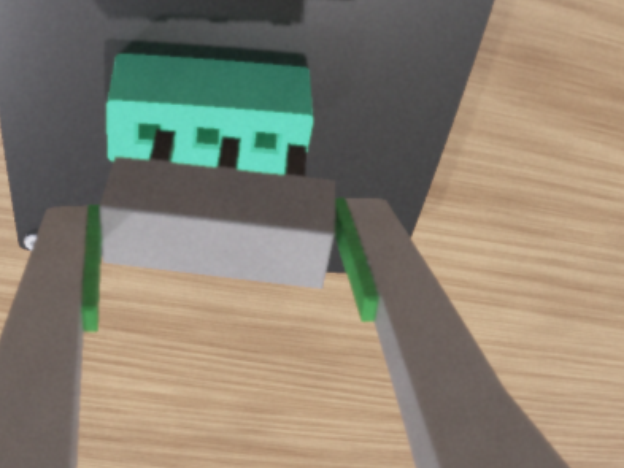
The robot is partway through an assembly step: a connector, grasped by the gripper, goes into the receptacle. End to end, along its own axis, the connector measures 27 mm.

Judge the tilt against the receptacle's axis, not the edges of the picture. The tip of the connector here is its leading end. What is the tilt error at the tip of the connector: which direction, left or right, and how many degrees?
Right, 5°
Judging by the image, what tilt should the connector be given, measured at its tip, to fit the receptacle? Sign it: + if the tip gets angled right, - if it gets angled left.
-5°
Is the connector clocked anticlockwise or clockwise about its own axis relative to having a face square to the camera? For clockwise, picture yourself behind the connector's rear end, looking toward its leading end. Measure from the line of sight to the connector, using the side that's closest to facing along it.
Anticlockwise
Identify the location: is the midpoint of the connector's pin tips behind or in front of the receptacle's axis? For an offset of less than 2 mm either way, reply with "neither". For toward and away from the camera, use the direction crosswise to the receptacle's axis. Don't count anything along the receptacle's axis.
In front
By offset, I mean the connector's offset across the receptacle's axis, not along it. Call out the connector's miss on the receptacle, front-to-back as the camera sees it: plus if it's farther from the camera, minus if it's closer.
-12.1 mm
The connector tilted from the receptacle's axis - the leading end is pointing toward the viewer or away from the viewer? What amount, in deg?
Away, 5 degrees
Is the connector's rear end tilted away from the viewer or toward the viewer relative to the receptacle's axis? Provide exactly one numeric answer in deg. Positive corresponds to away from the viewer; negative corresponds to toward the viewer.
-5
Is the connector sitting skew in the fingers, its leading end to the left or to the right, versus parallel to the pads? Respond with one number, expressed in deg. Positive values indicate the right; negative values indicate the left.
11
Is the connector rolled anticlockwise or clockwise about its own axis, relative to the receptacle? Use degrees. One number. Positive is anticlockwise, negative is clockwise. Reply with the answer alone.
2
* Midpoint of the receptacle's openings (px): (207, 138)
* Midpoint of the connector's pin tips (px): (230, 144)
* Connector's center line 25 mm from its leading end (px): (215, 239)
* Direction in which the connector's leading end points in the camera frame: [0.15, -0.72, 0.68]
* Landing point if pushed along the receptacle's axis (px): (232, 94)
